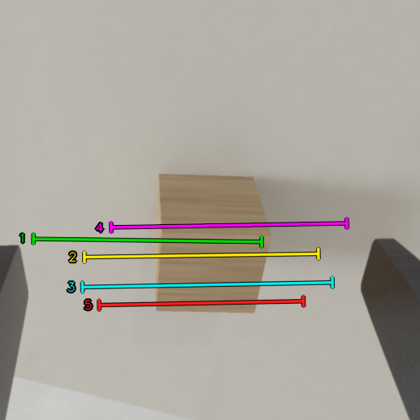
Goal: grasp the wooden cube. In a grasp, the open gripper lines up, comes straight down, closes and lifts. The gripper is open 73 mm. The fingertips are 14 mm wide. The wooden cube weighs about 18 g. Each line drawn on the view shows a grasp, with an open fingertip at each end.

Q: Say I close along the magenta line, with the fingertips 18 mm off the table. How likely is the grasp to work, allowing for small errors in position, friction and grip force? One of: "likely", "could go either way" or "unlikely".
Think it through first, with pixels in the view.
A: Open fingertips: (111, 227) and (346, 223)
Way in: clear.
The fingers overlap it by 13 mm from their tips.
Width at the pads: 31 mm
Once gripped, the pads press on it head-on.
Weight: about 18 g
Center of mass: (205, 242), 9 mm horizontally from the middle of where it's gripped
The pads can hold that.
Answer: likely
